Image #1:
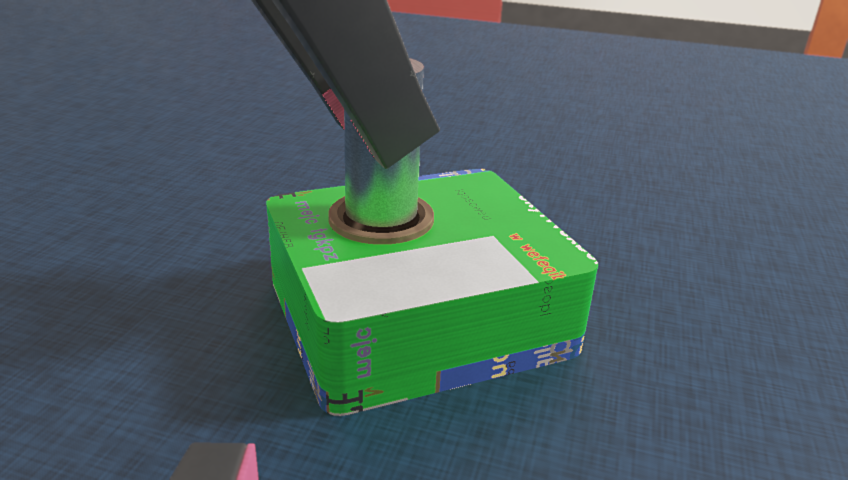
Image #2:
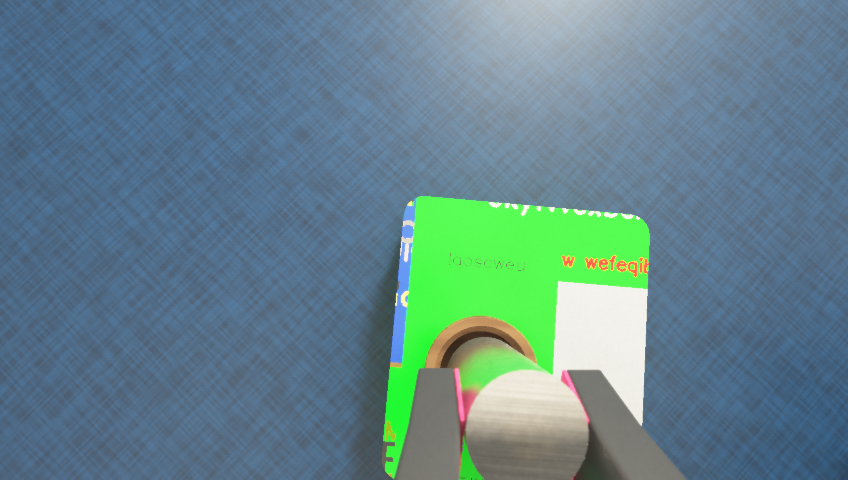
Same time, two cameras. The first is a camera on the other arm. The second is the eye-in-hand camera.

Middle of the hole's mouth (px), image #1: (381, 211)
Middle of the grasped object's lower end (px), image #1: (381, 209)
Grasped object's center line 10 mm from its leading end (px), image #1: (381, 184)
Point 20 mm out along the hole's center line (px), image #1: (381, 159)
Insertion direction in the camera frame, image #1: [-0.04, 0.87, 0.49]
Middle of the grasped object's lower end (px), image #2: (485, 376)
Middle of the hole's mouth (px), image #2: (481, 374)
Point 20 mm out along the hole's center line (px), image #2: (492, 390)
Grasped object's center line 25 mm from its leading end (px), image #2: (500, 397)
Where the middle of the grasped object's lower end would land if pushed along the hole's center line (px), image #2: (484, 375)
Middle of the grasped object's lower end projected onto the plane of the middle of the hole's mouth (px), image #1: (381, 212)
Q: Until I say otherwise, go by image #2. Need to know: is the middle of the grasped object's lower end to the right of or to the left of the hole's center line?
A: Right
